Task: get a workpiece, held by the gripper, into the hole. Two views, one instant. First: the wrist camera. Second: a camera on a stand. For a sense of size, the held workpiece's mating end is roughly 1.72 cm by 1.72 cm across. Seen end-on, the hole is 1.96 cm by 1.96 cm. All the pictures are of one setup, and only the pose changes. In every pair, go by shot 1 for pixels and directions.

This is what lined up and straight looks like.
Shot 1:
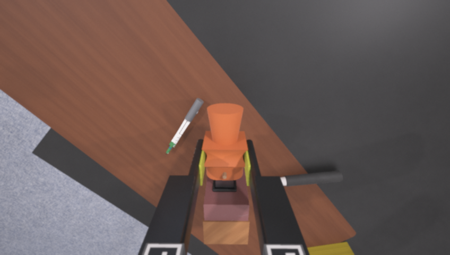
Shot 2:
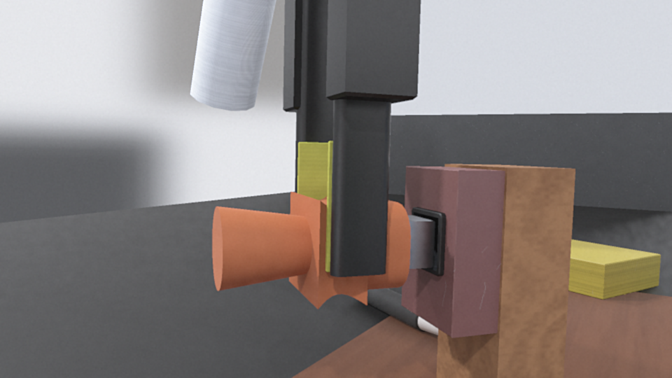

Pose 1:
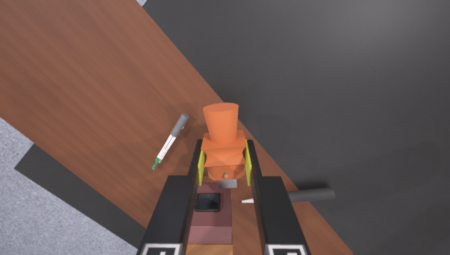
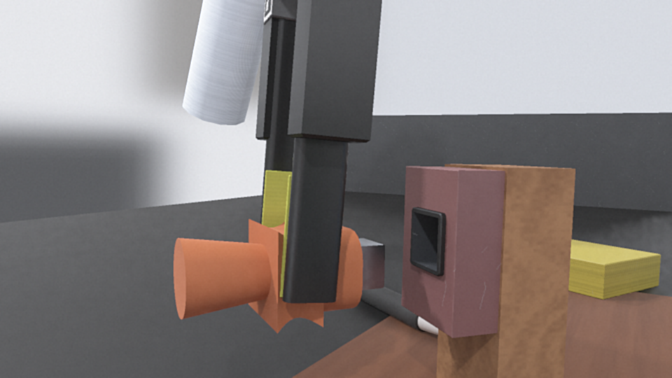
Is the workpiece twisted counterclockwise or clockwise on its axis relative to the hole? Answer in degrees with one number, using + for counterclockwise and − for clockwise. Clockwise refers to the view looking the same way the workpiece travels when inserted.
1

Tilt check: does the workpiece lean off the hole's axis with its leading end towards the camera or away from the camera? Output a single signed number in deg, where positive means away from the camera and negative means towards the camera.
-1

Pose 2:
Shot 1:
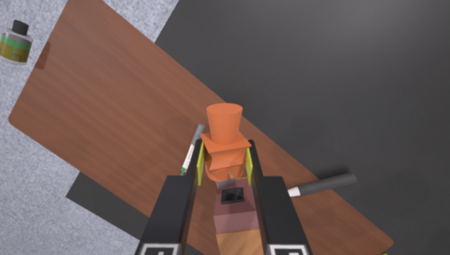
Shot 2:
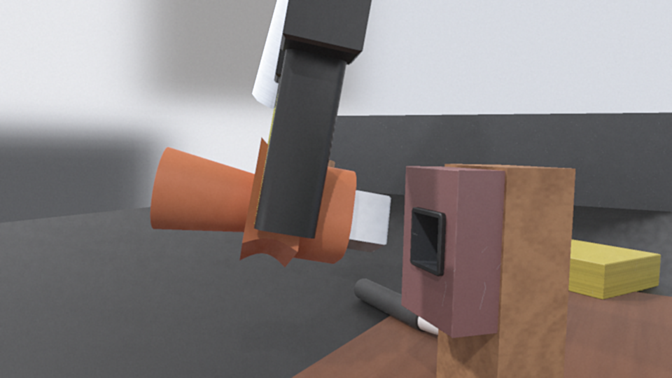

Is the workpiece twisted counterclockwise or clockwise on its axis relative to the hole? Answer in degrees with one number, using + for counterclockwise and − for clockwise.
19

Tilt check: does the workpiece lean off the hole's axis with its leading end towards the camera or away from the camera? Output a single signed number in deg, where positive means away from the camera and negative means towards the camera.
11
